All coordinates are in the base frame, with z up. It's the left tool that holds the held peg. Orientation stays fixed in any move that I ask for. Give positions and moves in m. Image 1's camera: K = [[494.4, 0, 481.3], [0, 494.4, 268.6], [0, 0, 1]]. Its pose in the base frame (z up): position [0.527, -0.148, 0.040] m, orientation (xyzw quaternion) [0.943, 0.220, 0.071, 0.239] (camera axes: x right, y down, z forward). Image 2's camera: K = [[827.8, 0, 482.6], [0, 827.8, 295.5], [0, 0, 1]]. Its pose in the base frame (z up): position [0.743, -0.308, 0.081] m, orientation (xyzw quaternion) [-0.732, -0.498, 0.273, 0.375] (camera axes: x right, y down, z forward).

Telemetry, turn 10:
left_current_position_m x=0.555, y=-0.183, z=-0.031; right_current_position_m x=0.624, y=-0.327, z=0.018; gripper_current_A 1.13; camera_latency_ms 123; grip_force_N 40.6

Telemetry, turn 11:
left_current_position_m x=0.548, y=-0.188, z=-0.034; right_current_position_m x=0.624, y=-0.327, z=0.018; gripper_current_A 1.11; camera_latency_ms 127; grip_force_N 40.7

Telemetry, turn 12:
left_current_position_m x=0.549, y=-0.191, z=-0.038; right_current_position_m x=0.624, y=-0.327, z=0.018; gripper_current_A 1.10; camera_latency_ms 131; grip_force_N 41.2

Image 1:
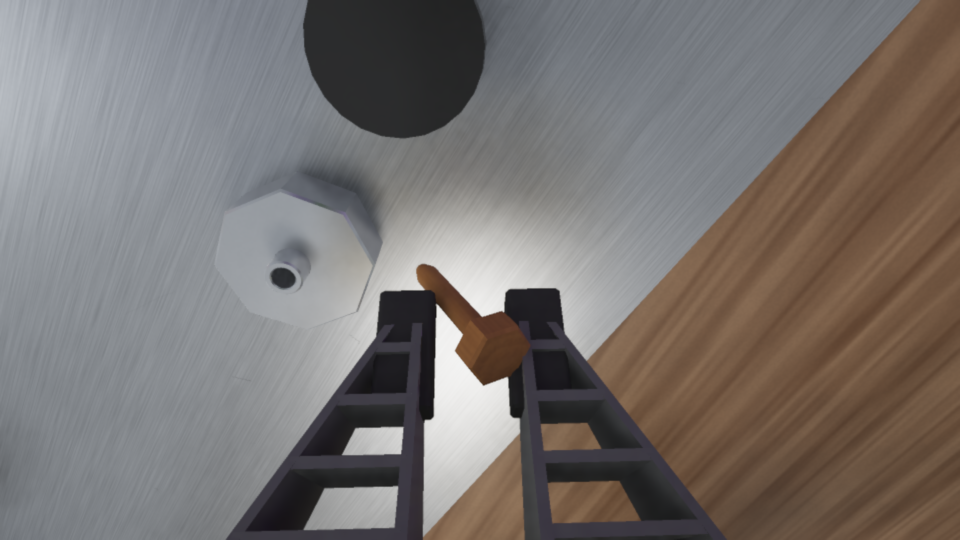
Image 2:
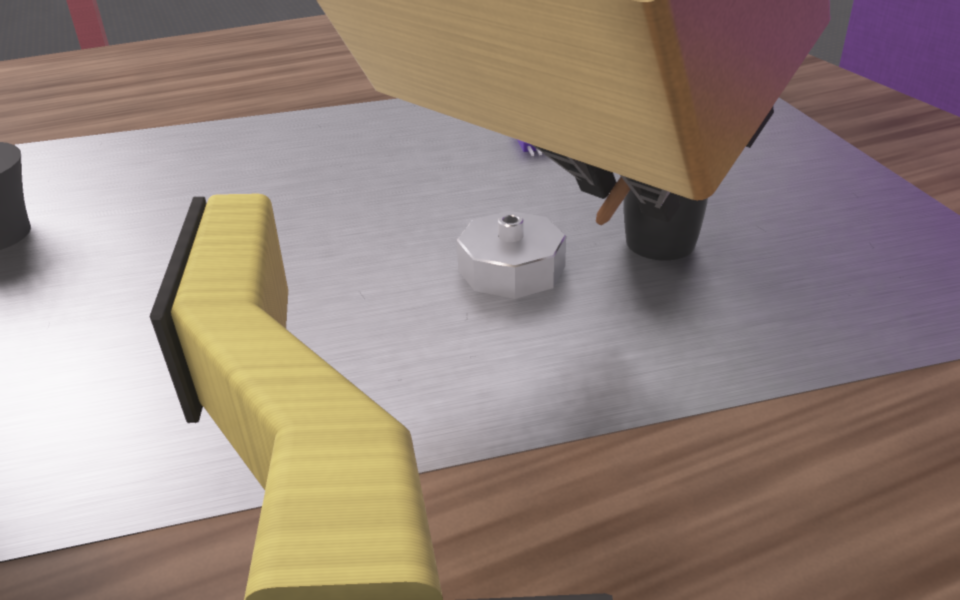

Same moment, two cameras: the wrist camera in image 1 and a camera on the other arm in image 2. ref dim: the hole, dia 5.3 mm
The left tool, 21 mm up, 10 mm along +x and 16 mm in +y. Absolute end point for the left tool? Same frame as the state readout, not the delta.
x=0.559, y=-0.175, z=-0.017
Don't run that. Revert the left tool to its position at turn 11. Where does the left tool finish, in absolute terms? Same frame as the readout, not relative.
x=0.548, y=-0.188, z=-0.034
